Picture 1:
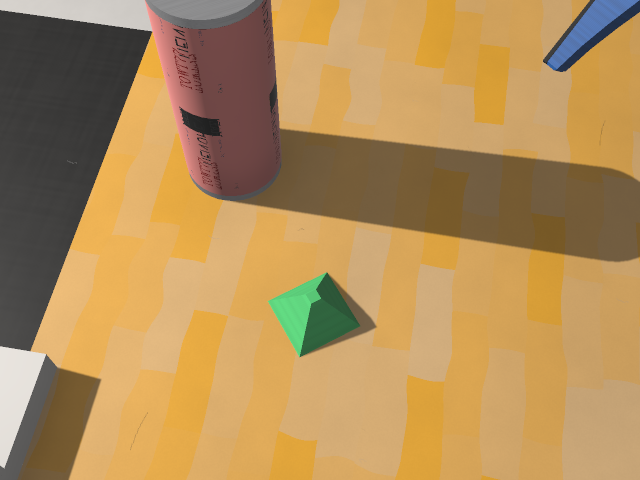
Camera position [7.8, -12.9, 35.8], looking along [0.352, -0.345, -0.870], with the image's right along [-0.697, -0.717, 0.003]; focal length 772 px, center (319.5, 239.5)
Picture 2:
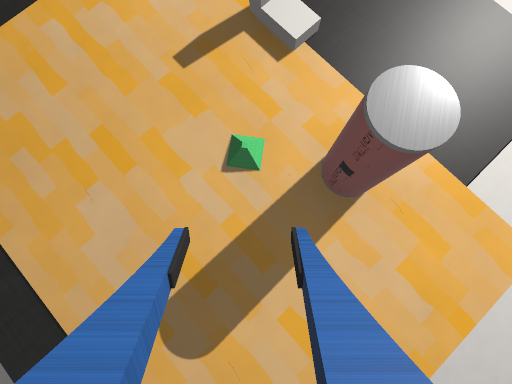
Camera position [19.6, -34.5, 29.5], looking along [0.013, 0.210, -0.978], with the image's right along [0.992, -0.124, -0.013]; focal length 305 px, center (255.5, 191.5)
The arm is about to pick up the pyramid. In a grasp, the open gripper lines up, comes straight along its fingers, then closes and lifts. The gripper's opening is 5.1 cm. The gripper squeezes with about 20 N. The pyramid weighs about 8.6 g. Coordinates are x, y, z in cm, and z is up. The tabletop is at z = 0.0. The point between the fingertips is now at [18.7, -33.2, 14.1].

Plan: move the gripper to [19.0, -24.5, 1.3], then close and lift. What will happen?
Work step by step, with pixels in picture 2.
Open fingertips: [215, 154] and [267, 154]
Their height above the table: 1.3 cm
Way in: clear.
The fingers overlap it by 0.2 cm from their tips.
They meet a corner or a slope.
That's too steep for friction to hold.
Answer: It slips out as the fingers close.

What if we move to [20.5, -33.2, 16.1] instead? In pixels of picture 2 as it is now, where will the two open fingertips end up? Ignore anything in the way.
[220, 225] and [336, 224]

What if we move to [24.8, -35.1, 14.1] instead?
[316, 257] and [420, 257]

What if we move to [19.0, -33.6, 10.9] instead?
[205, 244] and [290, 244]

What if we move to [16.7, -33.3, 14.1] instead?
[148, 242] and [250, 241]

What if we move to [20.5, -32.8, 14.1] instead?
[222, 221] and [323, 221]

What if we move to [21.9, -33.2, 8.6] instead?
[254, 234] and [329, 233]

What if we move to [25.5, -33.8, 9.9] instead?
[311, 235] and [392, 235]

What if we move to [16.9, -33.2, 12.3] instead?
[164, 240] and [255, 240]
